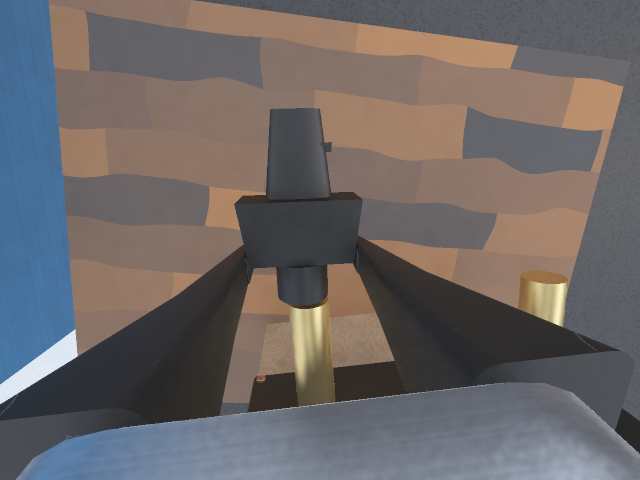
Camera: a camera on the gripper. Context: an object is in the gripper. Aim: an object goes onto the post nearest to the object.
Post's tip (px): [308, 300]
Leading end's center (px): [303, 293]
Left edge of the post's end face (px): [287, 302]
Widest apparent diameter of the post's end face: 41 px
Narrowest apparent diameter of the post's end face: 17 px
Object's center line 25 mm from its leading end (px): [301, 249]
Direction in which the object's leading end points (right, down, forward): [0.02, 0.96, 0.29]
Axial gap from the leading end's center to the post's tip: 4.9 mm
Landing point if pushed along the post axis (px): [303, 302]
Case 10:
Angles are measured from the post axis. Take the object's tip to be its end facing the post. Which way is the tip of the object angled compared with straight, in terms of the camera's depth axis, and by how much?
Away from the camera, 4°
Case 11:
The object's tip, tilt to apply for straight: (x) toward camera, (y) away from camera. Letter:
x
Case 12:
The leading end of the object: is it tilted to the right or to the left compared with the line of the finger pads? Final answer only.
Left
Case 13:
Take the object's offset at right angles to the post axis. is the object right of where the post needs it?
no
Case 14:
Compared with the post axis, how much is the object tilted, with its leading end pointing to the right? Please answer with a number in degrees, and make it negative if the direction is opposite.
-2
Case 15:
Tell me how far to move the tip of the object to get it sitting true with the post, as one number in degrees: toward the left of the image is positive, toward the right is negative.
-2°
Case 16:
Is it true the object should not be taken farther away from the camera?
No
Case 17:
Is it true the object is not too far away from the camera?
Yes
